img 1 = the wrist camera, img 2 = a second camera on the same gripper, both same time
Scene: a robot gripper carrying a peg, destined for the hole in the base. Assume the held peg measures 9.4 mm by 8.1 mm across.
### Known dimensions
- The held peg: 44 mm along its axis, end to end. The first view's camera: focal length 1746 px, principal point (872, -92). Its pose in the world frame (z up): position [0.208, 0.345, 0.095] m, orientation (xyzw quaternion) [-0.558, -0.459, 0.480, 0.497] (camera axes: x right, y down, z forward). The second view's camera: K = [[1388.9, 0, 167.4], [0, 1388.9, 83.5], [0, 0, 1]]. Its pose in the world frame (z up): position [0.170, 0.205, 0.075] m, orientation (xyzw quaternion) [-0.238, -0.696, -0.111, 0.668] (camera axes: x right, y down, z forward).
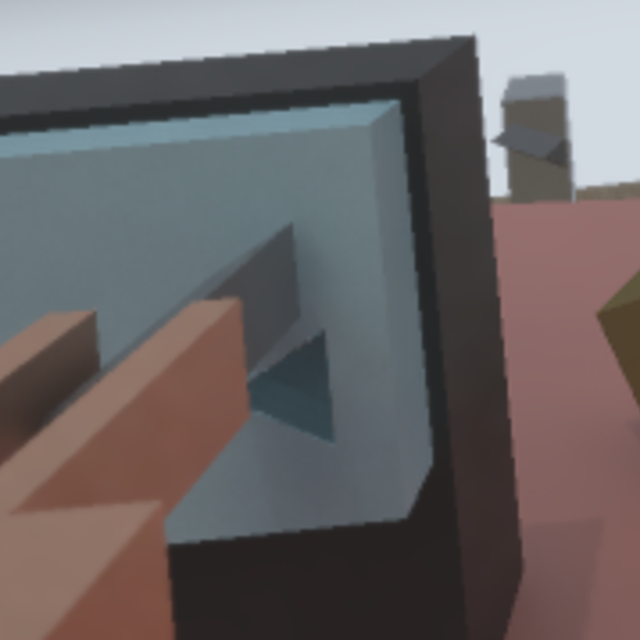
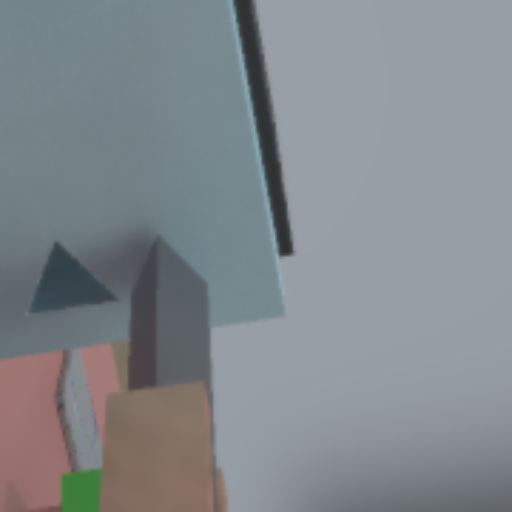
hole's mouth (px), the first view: (294, 391)
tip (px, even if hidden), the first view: (269, 270)
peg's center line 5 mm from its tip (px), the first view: (255, 283)
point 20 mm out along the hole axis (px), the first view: (238, 463)
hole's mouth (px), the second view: (66, 285)
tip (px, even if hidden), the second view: (165, 269)
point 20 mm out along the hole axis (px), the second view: (55, 392)
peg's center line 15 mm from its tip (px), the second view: (165, 346)
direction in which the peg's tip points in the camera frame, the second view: [0.00, -0.45, 0.89]
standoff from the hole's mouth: 1.3 mm
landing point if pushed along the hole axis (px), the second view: (165, 263)
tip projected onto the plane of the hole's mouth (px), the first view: (272, 267)
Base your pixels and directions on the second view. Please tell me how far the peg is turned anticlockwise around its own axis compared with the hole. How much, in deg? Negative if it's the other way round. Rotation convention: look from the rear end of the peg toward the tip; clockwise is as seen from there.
-0.9
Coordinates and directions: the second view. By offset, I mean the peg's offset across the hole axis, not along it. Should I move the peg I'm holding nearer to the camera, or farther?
I should move it farther.
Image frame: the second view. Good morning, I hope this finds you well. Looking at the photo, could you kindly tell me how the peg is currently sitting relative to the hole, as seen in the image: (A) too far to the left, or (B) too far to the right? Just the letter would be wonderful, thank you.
B
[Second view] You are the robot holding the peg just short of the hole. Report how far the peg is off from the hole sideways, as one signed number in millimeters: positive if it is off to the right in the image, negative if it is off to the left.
+11.8 mm
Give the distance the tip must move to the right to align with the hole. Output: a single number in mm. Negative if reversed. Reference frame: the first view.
2.0
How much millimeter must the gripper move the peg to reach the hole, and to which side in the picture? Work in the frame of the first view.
2.0 mm to the right
